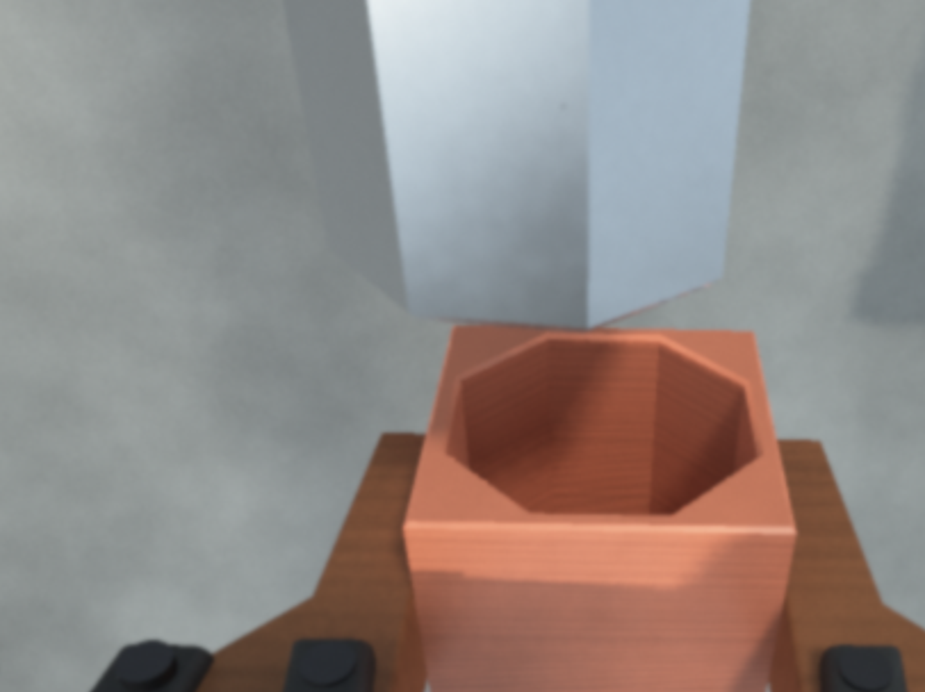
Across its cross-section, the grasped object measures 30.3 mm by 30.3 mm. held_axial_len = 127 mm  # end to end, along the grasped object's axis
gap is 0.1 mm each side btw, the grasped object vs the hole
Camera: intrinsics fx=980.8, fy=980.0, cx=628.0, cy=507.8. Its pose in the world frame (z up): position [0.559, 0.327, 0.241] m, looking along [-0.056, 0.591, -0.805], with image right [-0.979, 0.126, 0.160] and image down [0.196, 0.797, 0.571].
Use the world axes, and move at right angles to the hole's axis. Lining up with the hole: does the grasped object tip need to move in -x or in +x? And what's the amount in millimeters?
-x, 7 mm
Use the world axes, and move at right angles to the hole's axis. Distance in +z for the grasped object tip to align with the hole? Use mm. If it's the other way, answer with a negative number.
-7
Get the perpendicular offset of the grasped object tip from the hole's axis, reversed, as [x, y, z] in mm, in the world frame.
[-6.6, 0.3, -6.6]
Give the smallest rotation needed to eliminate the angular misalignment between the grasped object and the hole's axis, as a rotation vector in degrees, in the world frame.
[0, 0, 0]
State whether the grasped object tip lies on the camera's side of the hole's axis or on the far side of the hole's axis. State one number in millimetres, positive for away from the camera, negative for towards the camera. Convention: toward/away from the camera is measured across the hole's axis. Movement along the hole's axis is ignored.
-7
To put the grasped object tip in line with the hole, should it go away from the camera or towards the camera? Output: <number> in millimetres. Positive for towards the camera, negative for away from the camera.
-7
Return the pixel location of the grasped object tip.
(537, 238)
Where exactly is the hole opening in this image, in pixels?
(602, 413)
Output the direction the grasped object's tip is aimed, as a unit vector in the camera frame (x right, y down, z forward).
[-0.03, 0.76, 0.65]
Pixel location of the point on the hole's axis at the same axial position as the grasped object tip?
(605, 202)
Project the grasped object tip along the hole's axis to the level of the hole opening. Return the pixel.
(544, 457)
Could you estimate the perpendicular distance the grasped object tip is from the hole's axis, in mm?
9 mm
